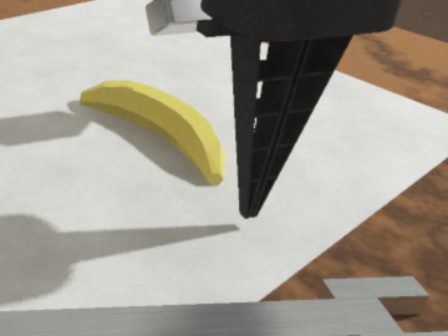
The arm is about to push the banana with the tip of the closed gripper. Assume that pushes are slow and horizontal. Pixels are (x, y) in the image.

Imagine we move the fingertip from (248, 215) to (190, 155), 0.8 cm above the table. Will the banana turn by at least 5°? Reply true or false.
false
